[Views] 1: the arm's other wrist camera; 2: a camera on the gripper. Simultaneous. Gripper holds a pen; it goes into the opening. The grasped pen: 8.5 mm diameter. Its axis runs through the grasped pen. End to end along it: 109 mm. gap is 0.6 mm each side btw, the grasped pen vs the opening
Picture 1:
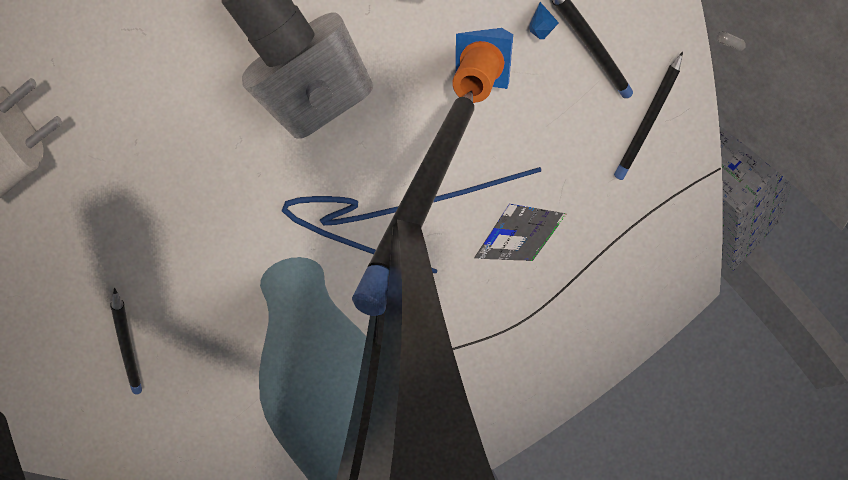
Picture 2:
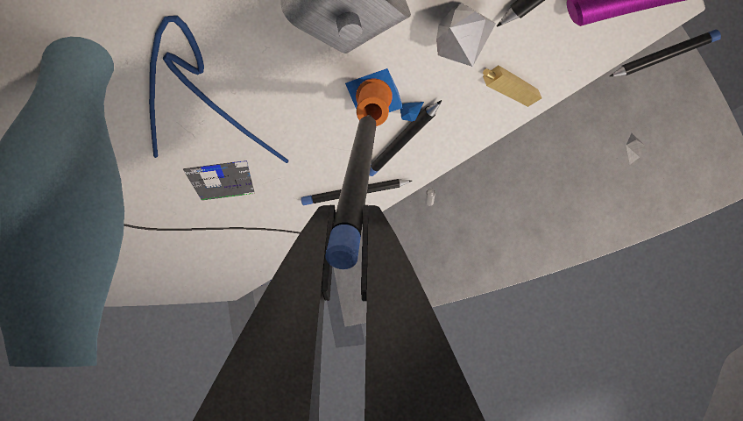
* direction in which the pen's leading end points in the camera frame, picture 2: [0.05, -0.54, 0.84]
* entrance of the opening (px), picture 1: (471, 85)
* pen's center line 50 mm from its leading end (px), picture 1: (437, 161)
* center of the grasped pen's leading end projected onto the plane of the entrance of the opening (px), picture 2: (369, 113)
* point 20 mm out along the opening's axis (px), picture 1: (461, 108)
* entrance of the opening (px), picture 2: (372, 112)
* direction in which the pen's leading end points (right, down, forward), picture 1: [0.29, -0.70, 0.65]
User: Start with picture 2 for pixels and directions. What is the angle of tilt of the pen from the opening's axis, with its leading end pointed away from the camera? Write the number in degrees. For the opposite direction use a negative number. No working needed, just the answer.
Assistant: 1
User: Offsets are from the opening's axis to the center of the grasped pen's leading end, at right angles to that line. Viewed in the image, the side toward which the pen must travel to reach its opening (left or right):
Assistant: Right
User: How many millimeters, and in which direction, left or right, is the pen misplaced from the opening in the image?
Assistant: 1.4 mm, left
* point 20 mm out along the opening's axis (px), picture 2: (371, 127)
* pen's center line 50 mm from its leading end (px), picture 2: (360, 158)
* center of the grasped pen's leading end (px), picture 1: (471, 91)
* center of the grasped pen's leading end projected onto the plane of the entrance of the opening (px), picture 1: (472, 89)
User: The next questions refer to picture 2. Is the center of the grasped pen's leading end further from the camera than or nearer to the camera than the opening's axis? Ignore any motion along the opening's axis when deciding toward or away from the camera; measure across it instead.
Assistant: further
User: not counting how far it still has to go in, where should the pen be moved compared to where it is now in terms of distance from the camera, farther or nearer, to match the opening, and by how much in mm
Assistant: nearer, 1.1 mm
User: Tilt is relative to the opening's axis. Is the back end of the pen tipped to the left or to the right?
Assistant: left
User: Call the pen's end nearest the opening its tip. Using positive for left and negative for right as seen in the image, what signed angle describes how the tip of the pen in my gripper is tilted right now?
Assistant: -2°
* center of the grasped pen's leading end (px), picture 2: (369, 115)
